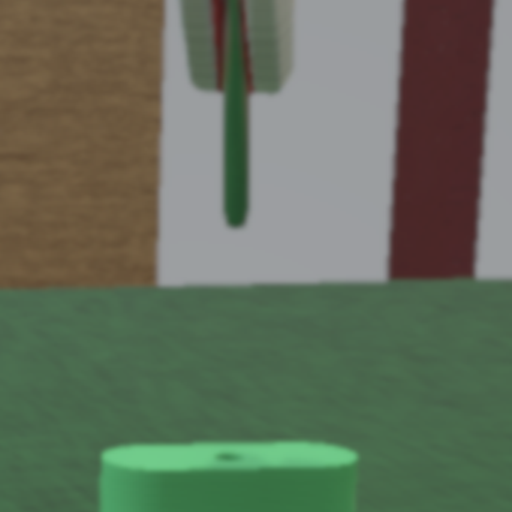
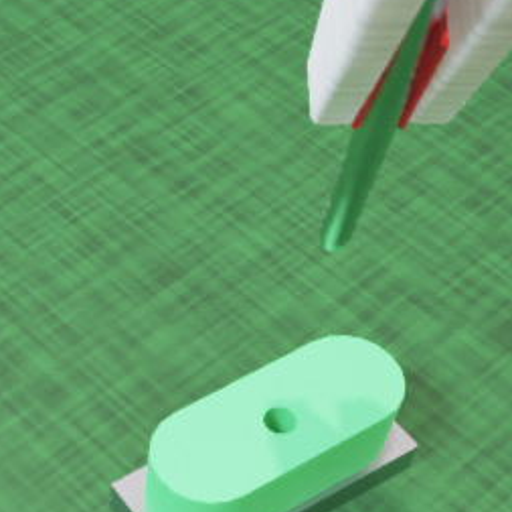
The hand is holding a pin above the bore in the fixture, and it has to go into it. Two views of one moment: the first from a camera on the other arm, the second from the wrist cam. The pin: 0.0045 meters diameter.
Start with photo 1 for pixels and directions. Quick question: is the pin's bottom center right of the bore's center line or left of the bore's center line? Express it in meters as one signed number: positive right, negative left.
-0.0004
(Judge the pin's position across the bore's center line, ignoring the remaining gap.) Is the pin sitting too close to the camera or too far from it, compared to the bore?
Too close
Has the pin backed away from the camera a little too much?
No
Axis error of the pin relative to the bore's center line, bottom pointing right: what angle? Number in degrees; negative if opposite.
2
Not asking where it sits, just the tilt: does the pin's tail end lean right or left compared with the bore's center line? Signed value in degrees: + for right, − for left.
-2
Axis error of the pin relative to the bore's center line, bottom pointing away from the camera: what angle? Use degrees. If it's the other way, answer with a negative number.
9
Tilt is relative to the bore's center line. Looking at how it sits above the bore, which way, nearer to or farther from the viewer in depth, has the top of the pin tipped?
Toward the viewer
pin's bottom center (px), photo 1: (236, 225)
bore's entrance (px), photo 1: (229, 456)
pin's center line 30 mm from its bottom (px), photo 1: (236, 43)
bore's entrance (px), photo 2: (280, 420)
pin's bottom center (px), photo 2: (332, 241)
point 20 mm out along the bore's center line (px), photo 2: (303, 335)
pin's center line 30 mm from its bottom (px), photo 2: (395, 73)
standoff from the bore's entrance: 0.0399 m
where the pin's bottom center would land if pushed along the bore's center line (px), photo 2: (281, 427)
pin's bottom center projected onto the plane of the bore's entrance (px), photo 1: (227, 458)
